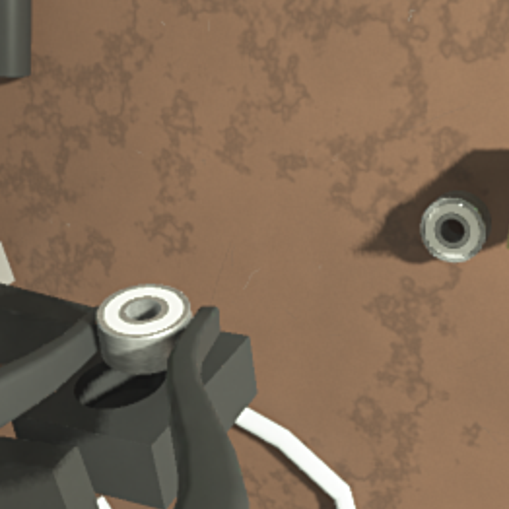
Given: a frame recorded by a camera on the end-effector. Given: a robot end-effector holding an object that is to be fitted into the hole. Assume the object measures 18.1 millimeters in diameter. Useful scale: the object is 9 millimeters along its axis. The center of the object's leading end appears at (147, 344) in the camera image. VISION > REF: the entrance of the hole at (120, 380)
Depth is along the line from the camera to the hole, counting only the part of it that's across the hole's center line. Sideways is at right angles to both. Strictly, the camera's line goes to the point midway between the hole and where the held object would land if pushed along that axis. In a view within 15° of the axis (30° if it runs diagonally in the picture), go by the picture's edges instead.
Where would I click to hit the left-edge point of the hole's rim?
(74, 392)
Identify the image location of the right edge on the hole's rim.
(166, 369)
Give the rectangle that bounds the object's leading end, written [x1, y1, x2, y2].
[101, 317, 192, 374]
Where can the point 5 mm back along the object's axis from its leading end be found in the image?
(145, 325)
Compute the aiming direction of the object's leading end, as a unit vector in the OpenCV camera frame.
[-0.07, 0.85, 0.52]
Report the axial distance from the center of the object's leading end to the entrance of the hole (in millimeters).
7.4 mm
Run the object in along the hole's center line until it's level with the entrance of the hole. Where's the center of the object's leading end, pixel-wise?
(153, 373)
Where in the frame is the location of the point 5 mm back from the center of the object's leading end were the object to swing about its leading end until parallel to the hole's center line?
(143, 323)
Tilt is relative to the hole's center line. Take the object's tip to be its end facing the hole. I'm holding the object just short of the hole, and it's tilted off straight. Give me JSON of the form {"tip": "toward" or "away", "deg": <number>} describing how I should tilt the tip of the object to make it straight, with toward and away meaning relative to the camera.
{"tip": "toward", "deg": 7}
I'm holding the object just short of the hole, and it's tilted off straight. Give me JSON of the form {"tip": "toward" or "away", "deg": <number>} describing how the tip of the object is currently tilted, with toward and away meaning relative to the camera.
{"tip": "away", "deg": 7}
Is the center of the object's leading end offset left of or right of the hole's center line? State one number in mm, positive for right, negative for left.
6.6
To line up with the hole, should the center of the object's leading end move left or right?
Left
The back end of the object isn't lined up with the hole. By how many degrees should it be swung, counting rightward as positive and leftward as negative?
-3°
